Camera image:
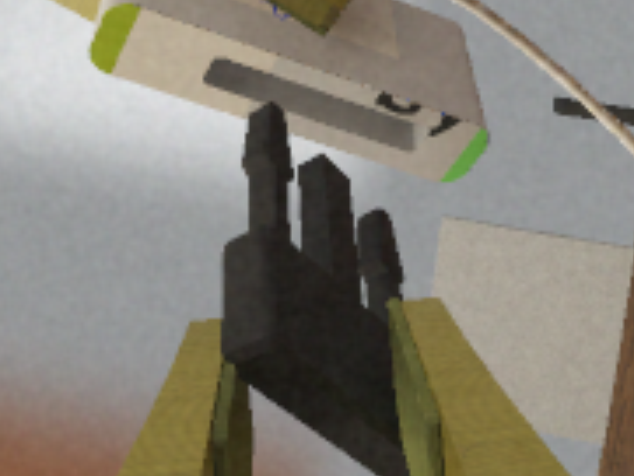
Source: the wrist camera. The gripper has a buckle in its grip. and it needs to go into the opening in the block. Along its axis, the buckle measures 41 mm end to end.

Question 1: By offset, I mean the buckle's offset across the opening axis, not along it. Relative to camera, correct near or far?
Near
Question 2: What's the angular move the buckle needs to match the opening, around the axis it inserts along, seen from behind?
30 degrees counterclockwise
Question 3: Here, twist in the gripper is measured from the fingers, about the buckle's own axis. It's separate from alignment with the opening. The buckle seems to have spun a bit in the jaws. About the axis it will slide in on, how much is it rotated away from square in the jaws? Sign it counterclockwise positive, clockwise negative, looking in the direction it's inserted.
32°
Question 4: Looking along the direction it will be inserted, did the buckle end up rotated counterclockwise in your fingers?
Yes
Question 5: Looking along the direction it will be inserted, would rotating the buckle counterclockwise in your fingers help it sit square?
No
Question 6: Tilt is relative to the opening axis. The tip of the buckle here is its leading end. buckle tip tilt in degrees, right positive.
-2
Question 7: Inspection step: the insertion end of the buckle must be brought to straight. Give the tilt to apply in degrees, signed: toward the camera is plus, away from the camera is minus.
-2°
